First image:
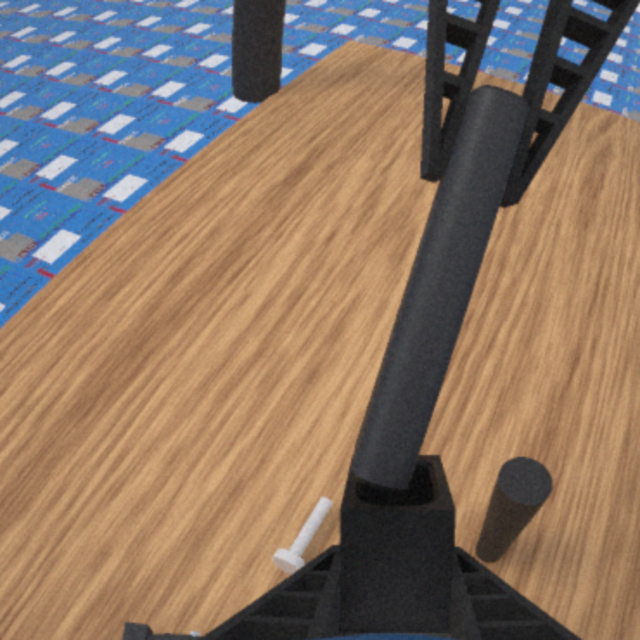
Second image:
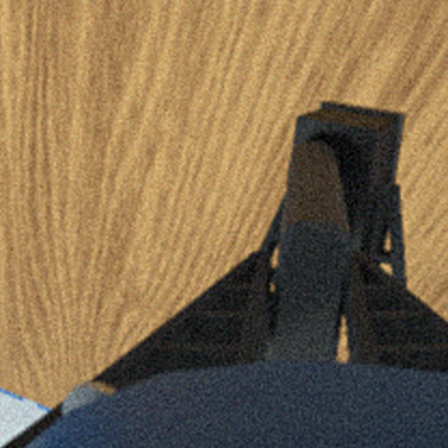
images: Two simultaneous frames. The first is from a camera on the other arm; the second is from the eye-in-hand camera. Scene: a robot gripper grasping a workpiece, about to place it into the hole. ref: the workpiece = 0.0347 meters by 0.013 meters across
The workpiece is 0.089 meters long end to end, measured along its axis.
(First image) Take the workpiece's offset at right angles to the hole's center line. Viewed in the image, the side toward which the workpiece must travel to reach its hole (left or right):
Right
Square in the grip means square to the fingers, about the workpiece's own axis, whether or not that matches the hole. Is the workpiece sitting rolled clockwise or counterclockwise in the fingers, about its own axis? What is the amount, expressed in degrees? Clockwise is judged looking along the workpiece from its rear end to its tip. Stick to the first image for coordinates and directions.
clockwise, 6°
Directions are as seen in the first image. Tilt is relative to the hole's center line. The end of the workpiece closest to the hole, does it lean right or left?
It leans left.
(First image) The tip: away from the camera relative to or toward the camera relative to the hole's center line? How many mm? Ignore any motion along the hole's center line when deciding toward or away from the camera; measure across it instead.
0 mm
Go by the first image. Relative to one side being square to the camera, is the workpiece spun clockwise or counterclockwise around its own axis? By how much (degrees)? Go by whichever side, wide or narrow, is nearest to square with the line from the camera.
counterclockwise, 5°
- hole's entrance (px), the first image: (397, 478)
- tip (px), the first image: (378, 468)
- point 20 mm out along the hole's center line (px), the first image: (398, 395)
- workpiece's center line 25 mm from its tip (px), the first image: (411, 368)
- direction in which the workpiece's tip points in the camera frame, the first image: [-0.30, 0.95, 0.07]
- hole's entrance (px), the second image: (325, 200)
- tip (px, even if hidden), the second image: (307, 200)
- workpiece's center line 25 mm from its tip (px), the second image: (307, 223)
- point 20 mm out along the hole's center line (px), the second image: (304, 215)
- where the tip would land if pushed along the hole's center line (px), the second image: (310, 198)
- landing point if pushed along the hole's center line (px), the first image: (378, 478)
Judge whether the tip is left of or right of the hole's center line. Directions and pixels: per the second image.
left
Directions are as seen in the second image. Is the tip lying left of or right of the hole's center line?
left
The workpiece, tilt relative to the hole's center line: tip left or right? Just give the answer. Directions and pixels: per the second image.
left
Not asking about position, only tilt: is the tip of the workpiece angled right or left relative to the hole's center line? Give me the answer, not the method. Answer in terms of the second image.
left
